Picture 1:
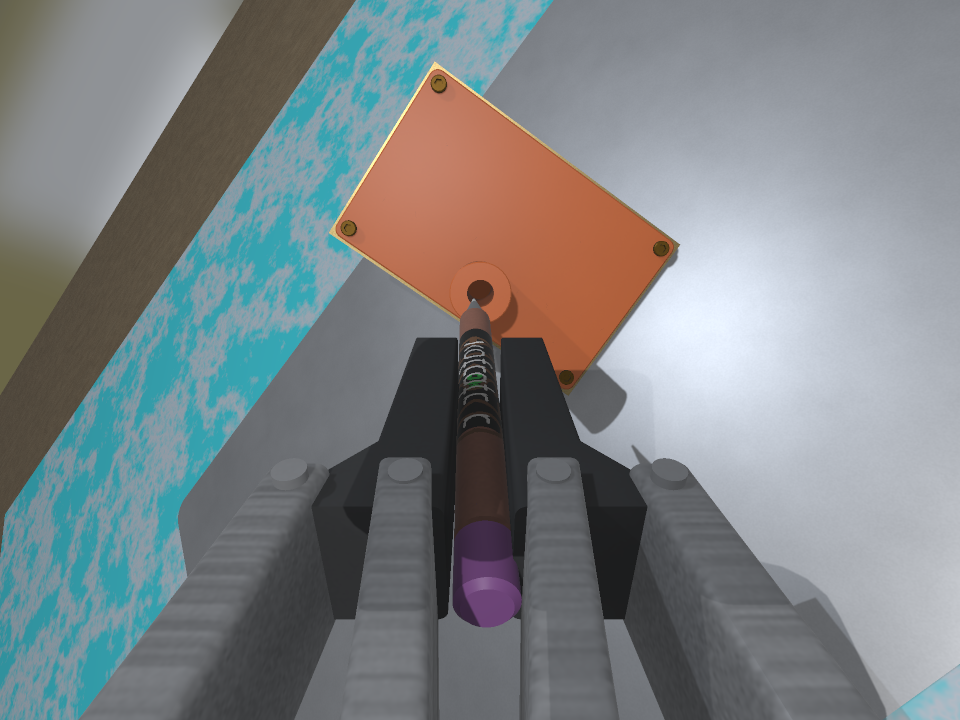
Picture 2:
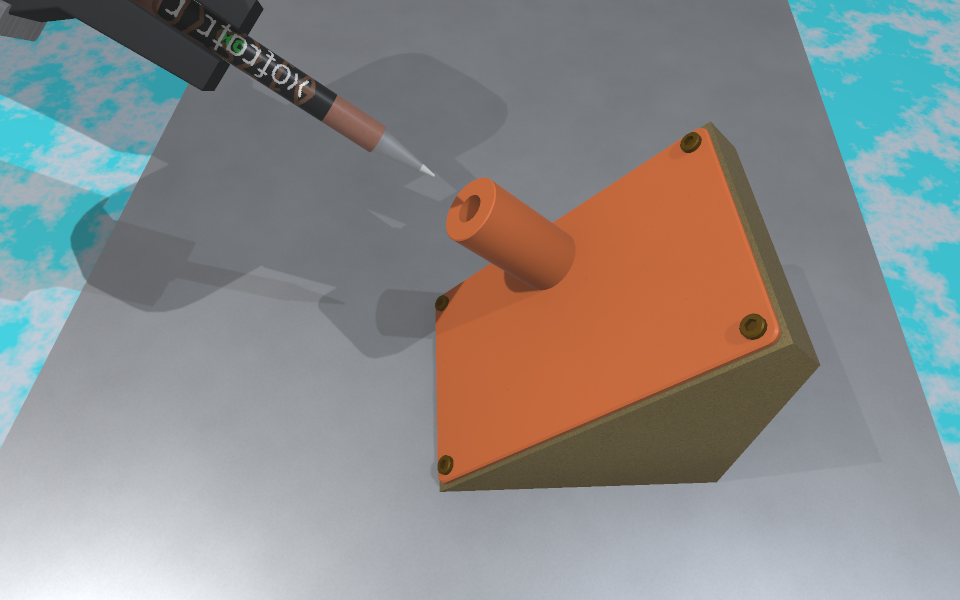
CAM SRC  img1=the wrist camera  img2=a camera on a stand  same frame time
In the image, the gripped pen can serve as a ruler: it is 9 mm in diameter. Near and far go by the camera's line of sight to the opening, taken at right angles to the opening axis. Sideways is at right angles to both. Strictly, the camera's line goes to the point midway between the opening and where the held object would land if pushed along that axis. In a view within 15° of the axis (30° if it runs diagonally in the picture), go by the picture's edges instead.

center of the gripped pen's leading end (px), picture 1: [473, 299]
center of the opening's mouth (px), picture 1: [480, 293]
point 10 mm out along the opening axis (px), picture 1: [480, 295]
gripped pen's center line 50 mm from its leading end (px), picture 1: [476, 365]
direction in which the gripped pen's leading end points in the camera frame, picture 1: [-0.02, -0.43, 0.90]
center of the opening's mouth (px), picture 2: [469, 208]
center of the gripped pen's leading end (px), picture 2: [434, 176]
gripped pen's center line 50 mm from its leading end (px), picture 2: [286, 80]
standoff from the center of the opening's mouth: 16.4 mm
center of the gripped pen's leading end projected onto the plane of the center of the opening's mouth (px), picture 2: [472, 201]
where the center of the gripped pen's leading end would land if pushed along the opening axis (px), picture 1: [473, 296]
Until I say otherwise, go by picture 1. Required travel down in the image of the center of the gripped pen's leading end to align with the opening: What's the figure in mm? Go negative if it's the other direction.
-1.1
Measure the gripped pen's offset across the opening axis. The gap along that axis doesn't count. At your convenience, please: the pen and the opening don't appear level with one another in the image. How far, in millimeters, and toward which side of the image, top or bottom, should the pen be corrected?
Toward the top, 1.1 mm
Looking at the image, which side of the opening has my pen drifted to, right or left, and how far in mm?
Left, 2.4 mm
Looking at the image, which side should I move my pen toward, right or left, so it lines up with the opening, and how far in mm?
Right, 2.4 mm
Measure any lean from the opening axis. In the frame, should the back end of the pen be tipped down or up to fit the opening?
up
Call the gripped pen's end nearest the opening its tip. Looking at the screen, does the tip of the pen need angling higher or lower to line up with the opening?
Lower
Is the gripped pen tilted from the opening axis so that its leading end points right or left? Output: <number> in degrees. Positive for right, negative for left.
-1
